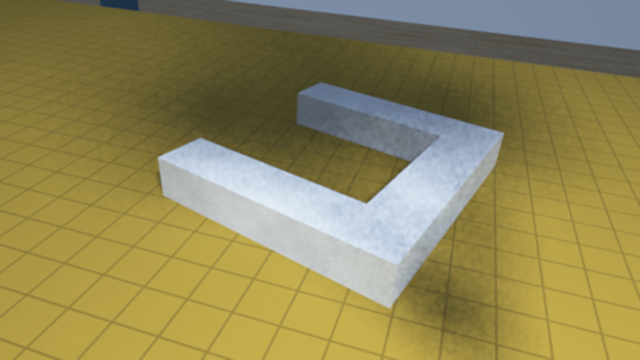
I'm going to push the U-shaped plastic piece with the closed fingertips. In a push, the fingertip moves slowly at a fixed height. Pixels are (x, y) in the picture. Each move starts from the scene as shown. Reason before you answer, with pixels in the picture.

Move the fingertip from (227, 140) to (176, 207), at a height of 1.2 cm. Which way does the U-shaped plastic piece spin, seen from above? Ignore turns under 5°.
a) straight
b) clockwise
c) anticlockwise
Center of mass: (365, 169)
Looking along the push, its line passes 8.7 cm right of the center of mass.
Pushing on the right turns it counterclockwise.
Answer: c

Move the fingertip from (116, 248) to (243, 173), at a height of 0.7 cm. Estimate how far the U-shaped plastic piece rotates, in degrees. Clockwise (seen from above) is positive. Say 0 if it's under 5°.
Center of mass: (365, 169)
Looking along the push, its line passes 5.7 cm left of the center of mass.
Pushing on the left turns it clockwise.
Answer: 16
